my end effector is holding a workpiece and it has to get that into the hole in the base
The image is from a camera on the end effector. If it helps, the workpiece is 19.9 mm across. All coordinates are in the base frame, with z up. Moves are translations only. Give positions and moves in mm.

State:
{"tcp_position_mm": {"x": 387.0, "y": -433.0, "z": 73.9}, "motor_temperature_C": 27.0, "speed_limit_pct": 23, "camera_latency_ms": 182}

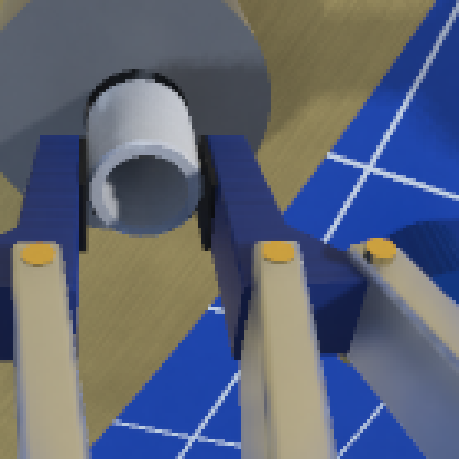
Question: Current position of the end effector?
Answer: {"x": 387.0, "y": -433.0, "z": 73.9}
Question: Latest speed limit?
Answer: 23%
